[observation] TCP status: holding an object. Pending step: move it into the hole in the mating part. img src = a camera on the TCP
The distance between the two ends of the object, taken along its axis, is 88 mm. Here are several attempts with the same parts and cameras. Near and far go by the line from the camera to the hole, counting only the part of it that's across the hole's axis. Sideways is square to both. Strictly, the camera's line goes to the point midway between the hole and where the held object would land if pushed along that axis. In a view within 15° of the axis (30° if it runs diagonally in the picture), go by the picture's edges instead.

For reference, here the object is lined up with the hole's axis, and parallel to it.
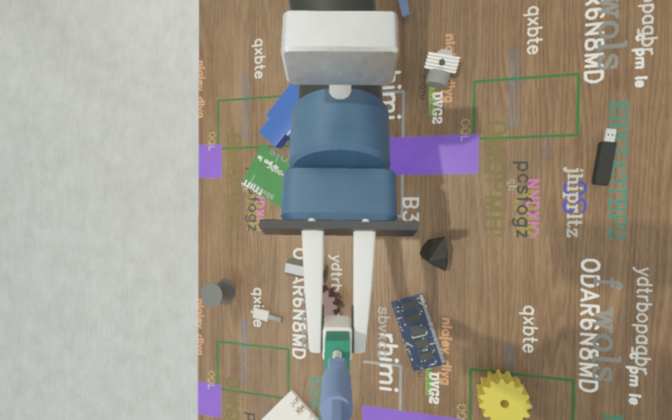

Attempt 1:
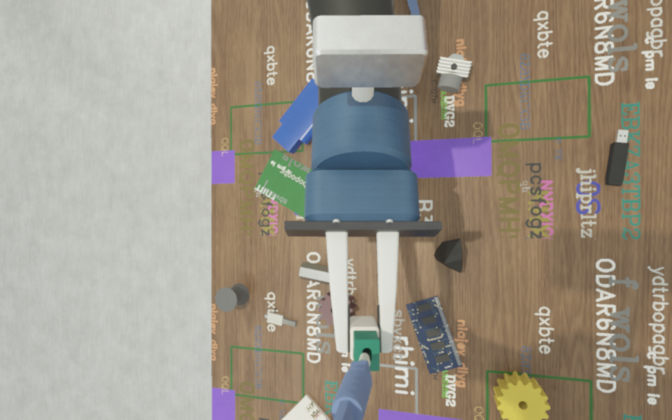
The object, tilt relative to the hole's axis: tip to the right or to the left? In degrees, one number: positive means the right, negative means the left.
+11
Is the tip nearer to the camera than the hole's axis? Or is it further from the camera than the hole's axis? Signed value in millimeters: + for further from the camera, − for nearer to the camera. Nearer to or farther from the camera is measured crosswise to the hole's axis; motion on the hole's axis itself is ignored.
+1.1
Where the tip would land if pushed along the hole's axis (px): (365, 357)

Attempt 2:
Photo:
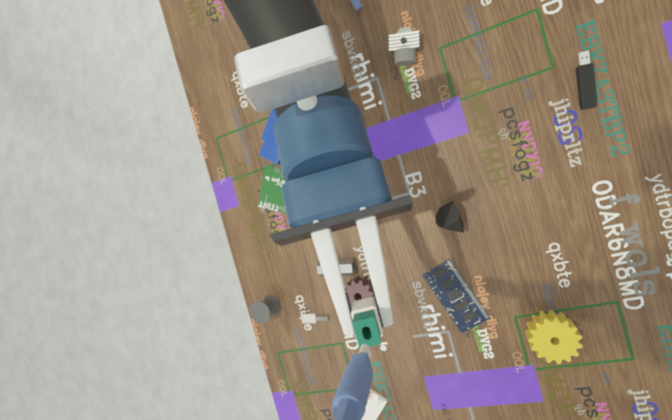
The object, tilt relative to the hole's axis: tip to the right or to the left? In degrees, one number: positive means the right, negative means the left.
+7
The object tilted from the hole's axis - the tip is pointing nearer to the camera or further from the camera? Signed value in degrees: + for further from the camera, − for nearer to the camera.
-2
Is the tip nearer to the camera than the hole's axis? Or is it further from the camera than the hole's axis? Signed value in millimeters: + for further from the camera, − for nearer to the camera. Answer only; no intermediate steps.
+0.1
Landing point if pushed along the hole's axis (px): (366, 333)

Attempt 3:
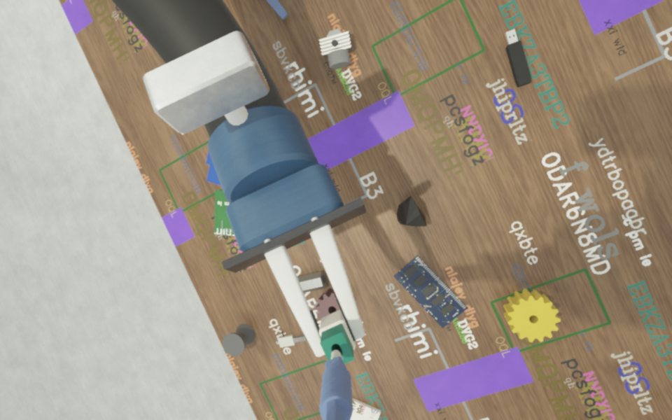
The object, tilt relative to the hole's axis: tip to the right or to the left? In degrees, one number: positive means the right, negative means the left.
0
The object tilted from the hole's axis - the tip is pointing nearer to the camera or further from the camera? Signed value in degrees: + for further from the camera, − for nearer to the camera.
0
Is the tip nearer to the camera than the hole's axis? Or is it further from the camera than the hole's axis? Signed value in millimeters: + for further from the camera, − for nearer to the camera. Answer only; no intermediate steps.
+0.1
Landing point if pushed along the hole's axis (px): (337, 351)

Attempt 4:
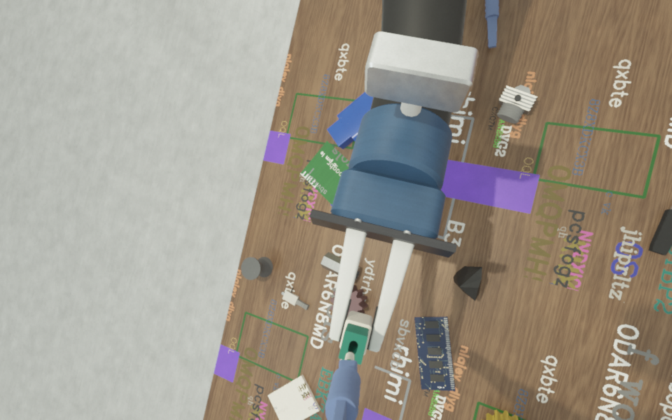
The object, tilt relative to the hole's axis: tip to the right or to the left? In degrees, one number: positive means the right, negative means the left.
-2
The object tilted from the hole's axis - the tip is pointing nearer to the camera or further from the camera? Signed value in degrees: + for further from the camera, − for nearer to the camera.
0
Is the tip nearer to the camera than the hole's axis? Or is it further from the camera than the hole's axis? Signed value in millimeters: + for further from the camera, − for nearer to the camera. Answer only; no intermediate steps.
-0.1
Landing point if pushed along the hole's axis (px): (352, 347)

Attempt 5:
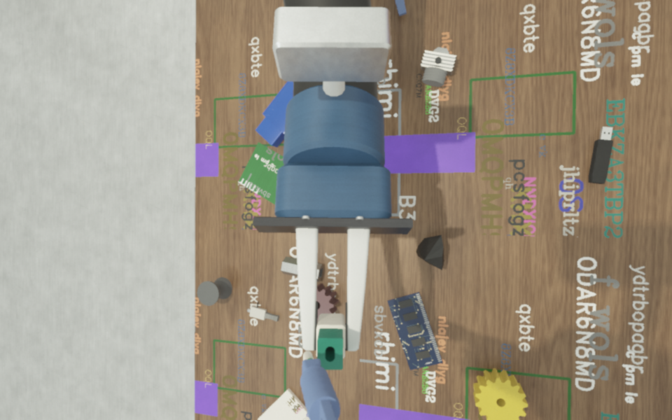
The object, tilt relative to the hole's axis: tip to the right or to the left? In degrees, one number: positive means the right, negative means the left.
-12
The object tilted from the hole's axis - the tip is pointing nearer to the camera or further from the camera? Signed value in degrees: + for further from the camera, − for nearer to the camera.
+2
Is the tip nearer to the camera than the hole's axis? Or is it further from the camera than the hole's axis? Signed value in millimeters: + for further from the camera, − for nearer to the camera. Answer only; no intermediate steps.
+3.4
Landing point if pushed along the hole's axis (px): (307, 357)

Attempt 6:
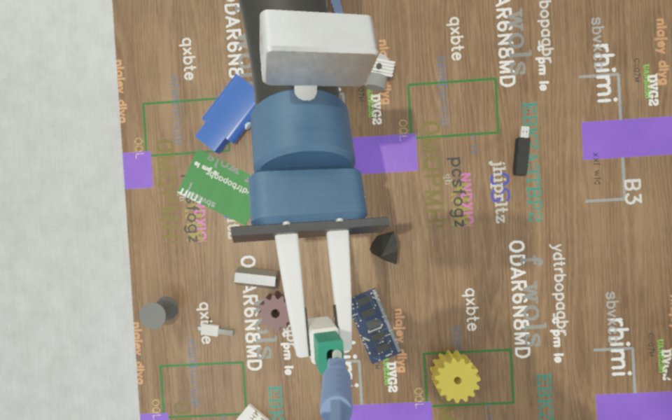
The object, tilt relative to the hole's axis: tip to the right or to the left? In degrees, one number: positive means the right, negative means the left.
+12
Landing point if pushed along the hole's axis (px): (336, 356)

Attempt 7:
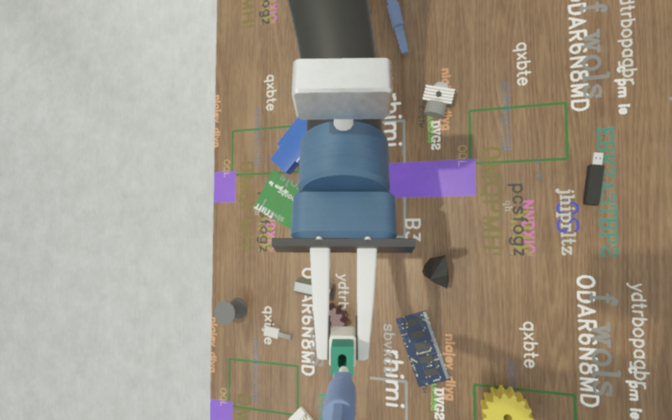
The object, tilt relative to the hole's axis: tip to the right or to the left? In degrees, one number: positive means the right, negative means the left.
+2
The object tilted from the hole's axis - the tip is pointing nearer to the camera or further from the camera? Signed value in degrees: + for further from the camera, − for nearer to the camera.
+4
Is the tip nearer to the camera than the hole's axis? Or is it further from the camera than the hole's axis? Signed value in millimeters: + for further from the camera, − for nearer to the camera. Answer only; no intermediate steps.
-0.8
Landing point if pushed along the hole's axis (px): (344, 360)
